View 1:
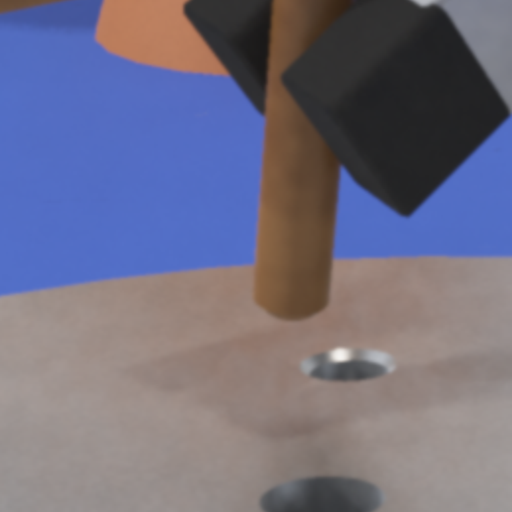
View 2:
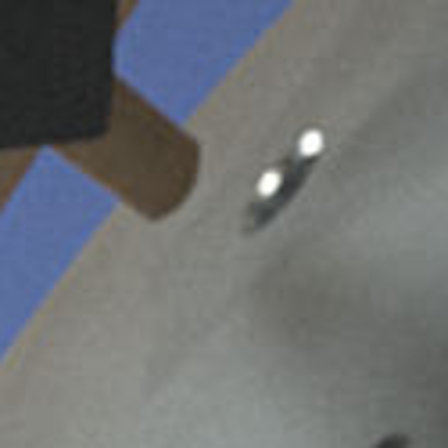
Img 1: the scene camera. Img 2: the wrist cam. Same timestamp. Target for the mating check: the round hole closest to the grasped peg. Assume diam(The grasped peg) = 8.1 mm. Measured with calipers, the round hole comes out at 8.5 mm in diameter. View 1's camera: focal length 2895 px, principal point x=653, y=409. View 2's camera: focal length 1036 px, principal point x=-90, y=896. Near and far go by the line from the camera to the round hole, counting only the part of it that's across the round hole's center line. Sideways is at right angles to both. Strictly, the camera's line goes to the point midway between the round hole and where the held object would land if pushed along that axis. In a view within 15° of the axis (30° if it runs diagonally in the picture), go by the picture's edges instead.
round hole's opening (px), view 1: x=348, y=364
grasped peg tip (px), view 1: x=290, y=308
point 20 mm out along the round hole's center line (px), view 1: x=340, y=184
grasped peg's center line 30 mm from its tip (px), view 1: x=311, y=45
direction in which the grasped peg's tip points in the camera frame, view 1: [-0.13, 0.85, 0.50]
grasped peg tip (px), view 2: x=179, y=187
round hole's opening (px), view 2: x=279, y=186
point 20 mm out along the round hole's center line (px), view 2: x=134, y=42
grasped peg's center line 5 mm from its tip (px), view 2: x=144, y=160
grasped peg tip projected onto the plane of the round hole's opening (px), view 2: x=230, y=235
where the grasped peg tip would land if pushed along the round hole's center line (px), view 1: x=293, y=376

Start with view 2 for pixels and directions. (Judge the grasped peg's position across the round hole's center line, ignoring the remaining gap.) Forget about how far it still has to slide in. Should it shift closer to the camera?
Yes

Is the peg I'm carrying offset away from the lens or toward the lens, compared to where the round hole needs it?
It's offset away from the lens.

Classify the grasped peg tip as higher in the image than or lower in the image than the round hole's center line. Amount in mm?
lower, 6 mm

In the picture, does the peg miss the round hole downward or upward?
It misses downward in the picture.

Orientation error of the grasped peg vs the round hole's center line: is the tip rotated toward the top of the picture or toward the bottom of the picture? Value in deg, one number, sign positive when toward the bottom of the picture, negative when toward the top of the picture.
-4

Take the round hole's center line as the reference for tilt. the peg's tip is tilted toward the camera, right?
no

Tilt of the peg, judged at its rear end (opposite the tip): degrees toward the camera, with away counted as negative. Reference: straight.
12°

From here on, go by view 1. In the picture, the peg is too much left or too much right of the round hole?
Too much left

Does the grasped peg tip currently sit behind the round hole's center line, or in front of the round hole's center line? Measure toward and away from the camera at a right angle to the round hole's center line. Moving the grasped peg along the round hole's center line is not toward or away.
in front

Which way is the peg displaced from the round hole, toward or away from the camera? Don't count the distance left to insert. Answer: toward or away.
toward
